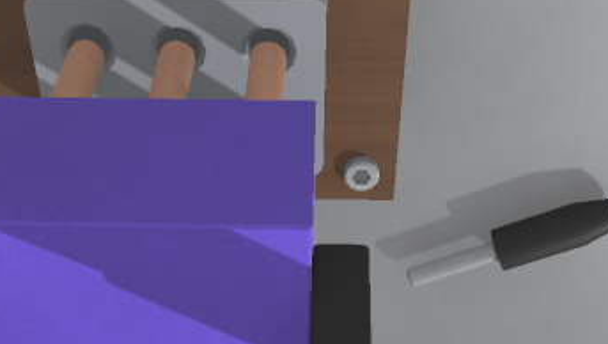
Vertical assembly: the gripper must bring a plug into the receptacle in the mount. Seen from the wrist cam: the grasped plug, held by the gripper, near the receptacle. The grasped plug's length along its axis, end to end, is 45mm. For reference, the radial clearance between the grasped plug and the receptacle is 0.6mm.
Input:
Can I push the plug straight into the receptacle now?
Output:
Yes. It's lined up and straight, so push it straight in.
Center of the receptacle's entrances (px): (181, 91)
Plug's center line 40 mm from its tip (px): (138, 291)
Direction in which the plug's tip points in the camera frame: [0.04, -0.69, 0.72]
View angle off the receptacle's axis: 31°
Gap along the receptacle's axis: 1.5 mm
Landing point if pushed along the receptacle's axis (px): (182, 92)
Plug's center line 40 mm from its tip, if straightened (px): (138, 291)
